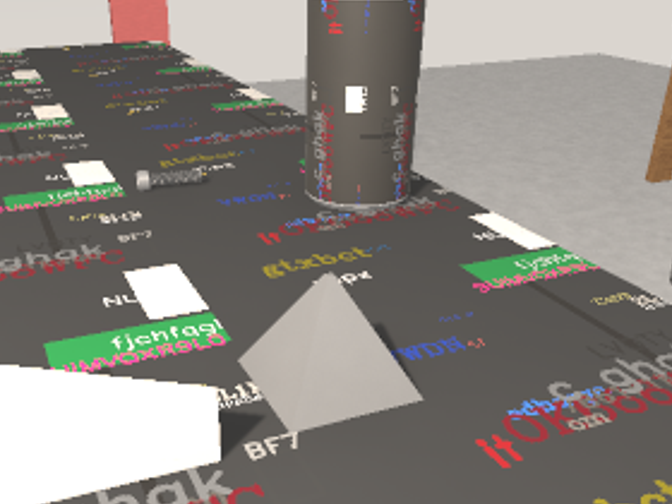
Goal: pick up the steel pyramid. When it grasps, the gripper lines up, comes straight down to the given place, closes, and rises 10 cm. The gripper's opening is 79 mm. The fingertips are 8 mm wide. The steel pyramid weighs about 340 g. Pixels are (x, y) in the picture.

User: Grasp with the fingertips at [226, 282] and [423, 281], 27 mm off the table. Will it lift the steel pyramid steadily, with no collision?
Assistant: No
